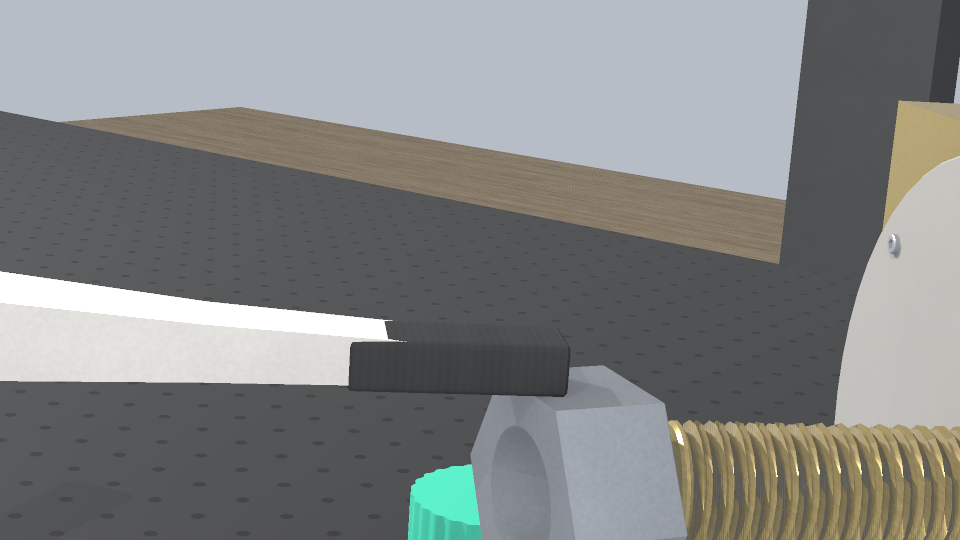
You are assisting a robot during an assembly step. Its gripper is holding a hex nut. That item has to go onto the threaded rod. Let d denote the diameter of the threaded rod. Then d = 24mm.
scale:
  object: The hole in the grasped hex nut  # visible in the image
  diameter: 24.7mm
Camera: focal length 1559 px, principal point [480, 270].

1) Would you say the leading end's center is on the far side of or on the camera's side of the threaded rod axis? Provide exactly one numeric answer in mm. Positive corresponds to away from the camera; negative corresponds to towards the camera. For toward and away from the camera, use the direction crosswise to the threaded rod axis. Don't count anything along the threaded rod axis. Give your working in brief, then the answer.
Leading end at [625, 487], threaded rod at [666, 485]
Gap along the axis ≈ 8.0 mm
Pushed straight on, it lands at [669, 488]
Its miss has a component of 2.6 px towards the camera
Scale that way ≈ 1.41 px/mm
Offset = 2.6 / 1.41 = 1.8 mm
So: -1.8

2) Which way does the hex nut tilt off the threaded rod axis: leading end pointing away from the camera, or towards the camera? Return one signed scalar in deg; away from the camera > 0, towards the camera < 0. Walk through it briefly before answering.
If it were straight, the hex nut would be seen about 77° from end-on
It's seen about 62° from end-on
Its back end leans 77 - 62 = 15° towards the camera, so its leading end points away from the camera
So: 15

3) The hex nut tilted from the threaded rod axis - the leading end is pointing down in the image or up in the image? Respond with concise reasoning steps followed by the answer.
Leading end at [625, 487]
20 mm back along its center line: [521, 497]
If it were straight, that would be at [512, 485]
The difference has a component of 11.9 px down in the image
At about 5.85 px/mm, that's 11.9 / 5.85 = 2.0 mm
Its back end leans asin(2.0 / 20) = 6° that way, so its leading end points up in the image
So: Up
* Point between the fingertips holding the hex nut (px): [551, 492]
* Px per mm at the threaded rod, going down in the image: 5.7
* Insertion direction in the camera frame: [0.99, 0.04, 0.13]
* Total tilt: 16 degrees
